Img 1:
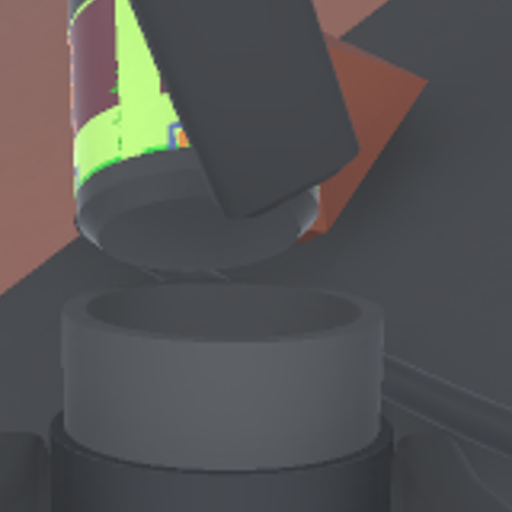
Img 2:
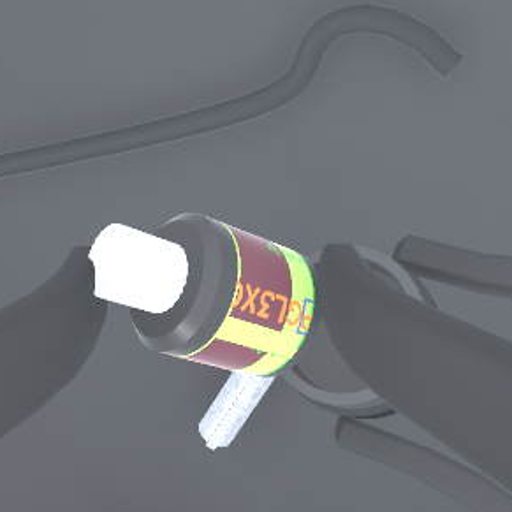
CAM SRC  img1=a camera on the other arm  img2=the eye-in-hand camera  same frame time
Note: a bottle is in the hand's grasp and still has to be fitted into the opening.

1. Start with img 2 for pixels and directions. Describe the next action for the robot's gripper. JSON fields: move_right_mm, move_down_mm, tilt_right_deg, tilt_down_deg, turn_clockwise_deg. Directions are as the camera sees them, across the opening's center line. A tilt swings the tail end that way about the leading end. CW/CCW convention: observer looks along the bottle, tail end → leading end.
{"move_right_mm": 10.8, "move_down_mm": 1.4, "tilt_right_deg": 29, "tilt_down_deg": 7, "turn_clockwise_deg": 0}
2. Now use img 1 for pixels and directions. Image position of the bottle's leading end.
[199, 236]
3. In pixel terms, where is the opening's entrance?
[223, 307]
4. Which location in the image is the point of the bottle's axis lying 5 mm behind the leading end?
[196, 190]
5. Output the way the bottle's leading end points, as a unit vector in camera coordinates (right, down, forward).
[0.06, 0.98, -0.18]
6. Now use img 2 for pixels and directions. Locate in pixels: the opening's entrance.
[342, 323]
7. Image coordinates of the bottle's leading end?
[281, 315]
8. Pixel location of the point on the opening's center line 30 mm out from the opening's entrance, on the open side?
[304, 294]
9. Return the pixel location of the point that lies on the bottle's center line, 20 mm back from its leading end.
[202, 290]
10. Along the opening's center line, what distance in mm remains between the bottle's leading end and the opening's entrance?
5 mm
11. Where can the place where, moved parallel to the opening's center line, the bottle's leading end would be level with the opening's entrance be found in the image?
[288, 319]
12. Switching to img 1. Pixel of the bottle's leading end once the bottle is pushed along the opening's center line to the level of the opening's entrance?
[199, 287]
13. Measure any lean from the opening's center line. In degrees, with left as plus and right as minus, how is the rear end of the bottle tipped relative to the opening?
+4°
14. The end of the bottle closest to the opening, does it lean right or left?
It leans right.
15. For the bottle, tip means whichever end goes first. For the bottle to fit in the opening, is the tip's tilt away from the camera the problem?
No
